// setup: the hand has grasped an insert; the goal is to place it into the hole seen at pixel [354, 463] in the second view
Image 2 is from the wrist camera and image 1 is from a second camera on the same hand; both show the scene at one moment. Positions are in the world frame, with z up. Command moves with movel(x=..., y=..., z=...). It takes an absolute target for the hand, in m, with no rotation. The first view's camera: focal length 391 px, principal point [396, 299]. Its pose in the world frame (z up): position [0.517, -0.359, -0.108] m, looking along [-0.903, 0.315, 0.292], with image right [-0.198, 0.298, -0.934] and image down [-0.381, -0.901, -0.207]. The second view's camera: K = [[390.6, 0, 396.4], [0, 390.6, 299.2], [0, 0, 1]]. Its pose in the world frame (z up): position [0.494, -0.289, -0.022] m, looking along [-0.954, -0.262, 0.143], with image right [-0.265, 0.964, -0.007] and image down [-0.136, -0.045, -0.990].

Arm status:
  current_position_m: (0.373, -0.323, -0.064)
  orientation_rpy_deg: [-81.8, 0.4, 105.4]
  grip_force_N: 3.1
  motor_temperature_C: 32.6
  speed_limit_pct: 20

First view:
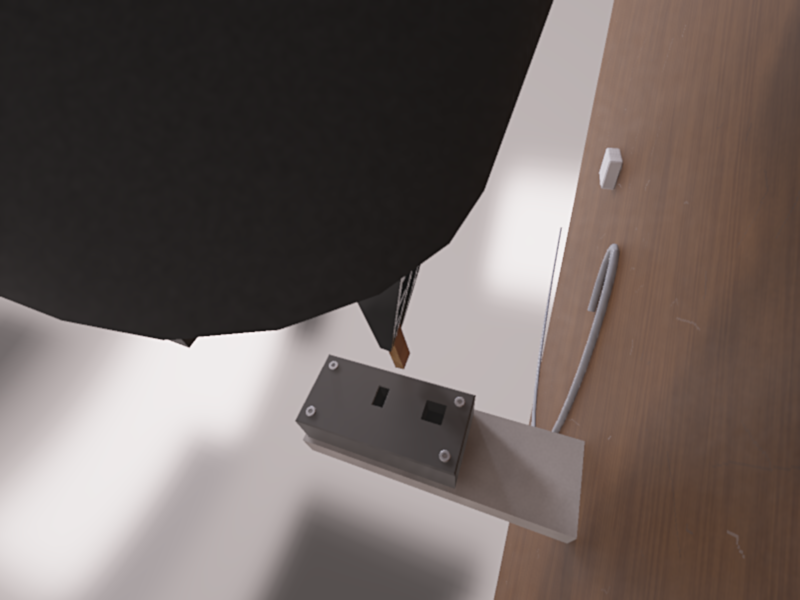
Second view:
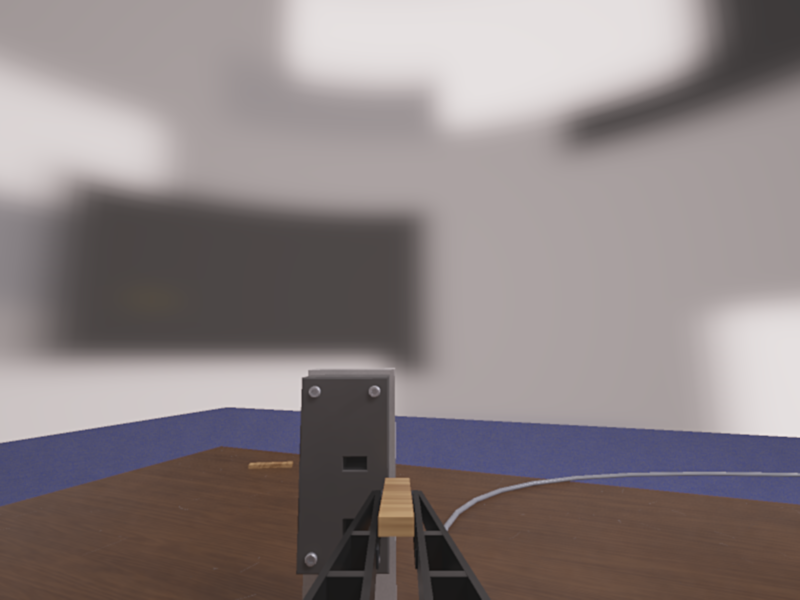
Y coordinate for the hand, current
-0.323
